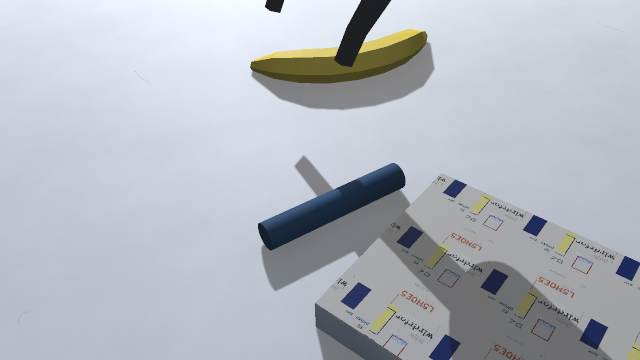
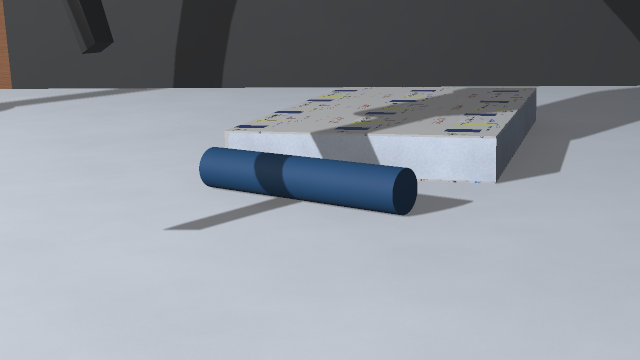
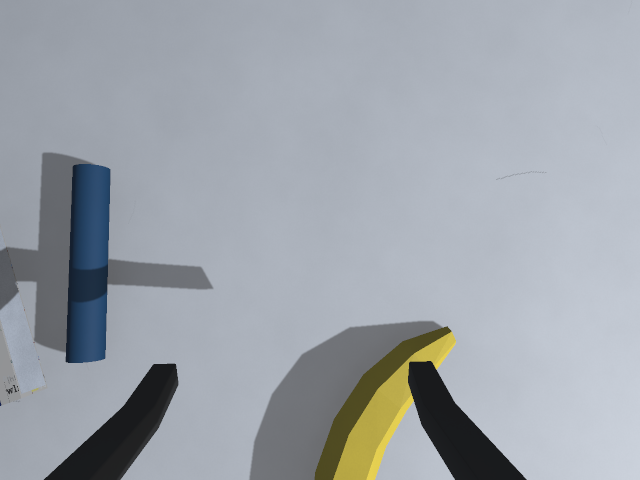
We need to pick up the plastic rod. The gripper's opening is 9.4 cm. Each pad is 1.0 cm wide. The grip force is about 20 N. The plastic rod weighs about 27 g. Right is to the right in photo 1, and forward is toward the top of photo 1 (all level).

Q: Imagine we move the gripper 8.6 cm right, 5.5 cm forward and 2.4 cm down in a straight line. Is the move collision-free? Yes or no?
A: Yes
